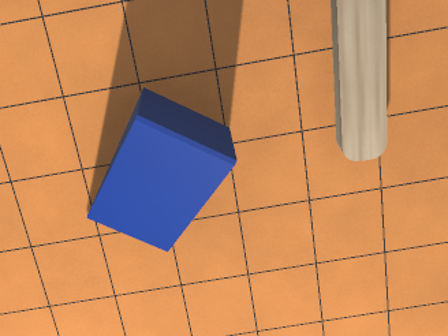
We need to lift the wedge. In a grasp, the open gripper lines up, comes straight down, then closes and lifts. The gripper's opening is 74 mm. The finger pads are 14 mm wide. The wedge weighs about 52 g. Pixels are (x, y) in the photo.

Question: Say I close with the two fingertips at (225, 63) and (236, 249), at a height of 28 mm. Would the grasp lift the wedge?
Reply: No
